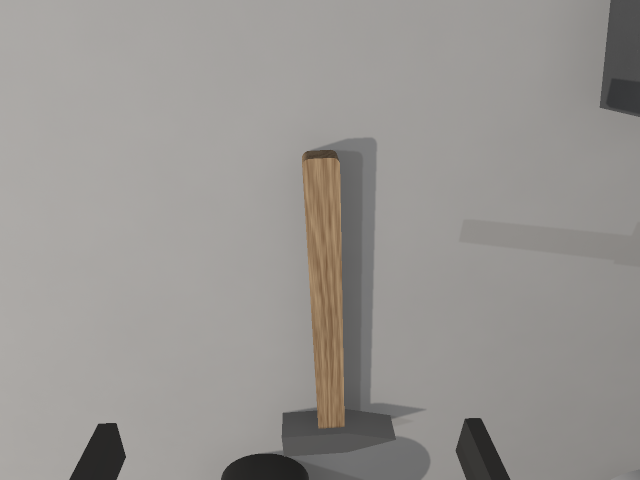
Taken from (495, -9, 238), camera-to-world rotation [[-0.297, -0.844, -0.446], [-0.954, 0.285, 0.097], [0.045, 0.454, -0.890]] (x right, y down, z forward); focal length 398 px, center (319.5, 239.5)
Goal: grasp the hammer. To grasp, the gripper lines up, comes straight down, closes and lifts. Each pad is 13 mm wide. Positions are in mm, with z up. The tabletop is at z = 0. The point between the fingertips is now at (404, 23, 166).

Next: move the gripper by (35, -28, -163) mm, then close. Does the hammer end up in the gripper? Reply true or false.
false

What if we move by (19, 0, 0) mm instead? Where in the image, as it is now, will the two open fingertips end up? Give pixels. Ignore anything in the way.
(82, 391) and (449, 387)

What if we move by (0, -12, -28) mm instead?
(191, 352) and (465, 351)

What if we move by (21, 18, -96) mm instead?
(144, 232) and (342, 234)
